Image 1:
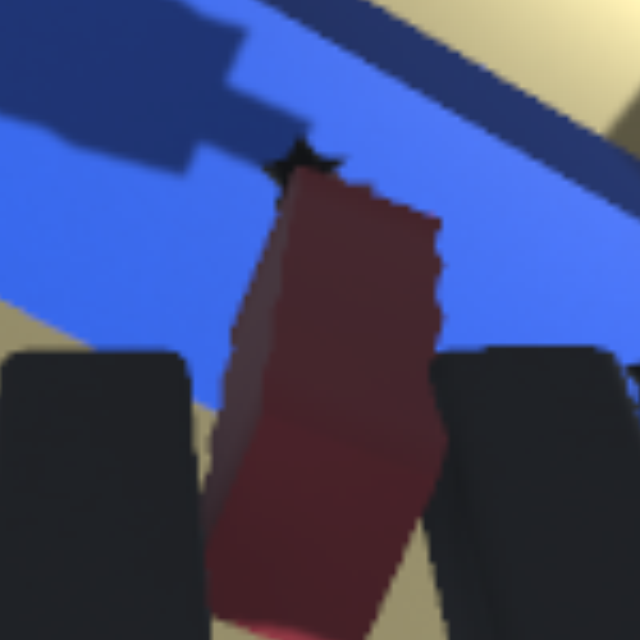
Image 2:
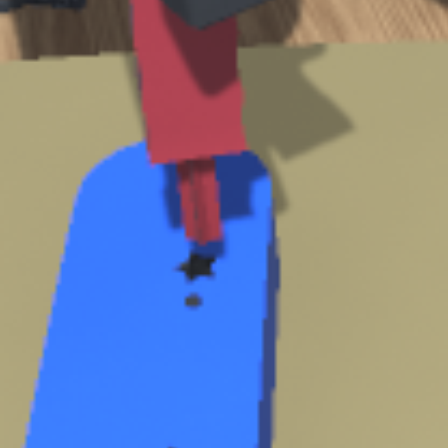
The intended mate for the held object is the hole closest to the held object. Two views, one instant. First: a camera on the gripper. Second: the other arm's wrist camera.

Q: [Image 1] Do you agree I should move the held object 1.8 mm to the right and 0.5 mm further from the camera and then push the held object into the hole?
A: No. That move goes the wrong way. Swing the held object's rear end 8 degrees to the right and 10 degrees further from the camera, pivoting on its tip. Twist it 13 degrees clockwise, as seen from its rear end. Move the held object 1.8 mm to the left and 0.5 mm further from the camera. Then guide it straight in.
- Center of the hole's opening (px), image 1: (302, 175)
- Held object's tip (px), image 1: (342, 201)
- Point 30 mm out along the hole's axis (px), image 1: (384, 436)
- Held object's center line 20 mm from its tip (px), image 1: (329, 330)
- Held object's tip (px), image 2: (205, 236)
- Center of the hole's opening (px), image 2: (197, 266)
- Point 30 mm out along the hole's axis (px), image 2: (161, 64)
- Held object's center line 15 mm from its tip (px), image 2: (192, 119)
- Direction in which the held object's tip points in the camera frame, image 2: [0.02, 0.78, 0.62]
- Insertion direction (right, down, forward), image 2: [0.02, 0.63, 0.78]
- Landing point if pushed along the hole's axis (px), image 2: (211, 271)
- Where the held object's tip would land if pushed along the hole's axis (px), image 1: (328, 159)
